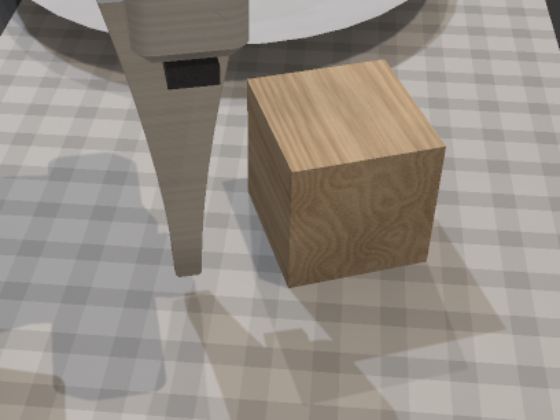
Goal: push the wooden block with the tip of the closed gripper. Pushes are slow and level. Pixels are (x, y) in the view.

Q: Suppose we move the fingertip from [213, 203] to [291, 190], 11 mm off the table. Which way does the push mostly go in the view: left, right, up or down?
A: right

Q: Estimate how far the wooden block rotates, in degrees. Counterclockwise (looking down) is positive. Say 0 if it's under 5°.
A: -12
